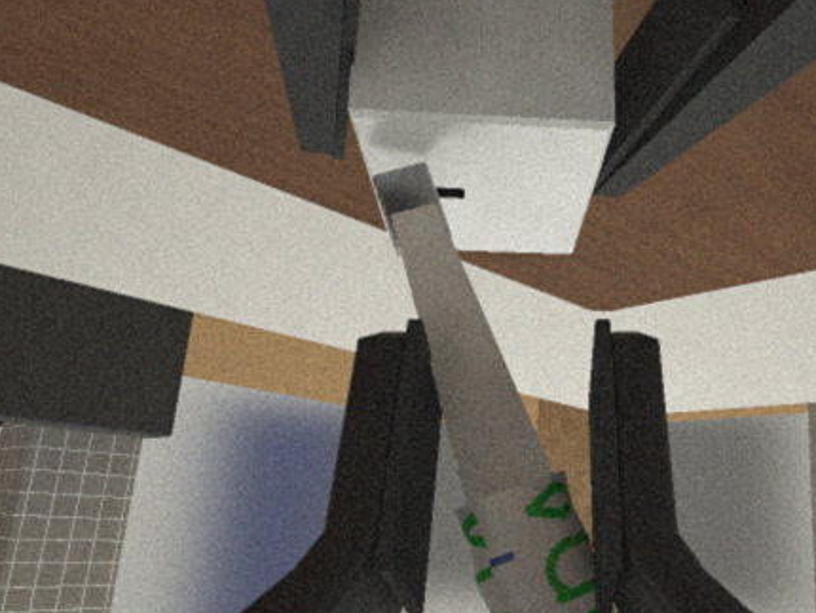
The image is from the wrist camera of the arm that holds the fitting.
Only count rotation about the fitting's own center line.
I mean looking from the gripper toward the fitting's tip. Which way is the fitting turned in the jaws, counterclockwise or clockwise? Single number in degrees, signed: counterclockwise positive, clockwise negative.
-7

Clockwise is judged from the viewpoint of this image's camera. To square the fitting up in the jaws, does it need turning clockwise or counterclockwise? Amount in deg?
counterclockwise, 7 degrees
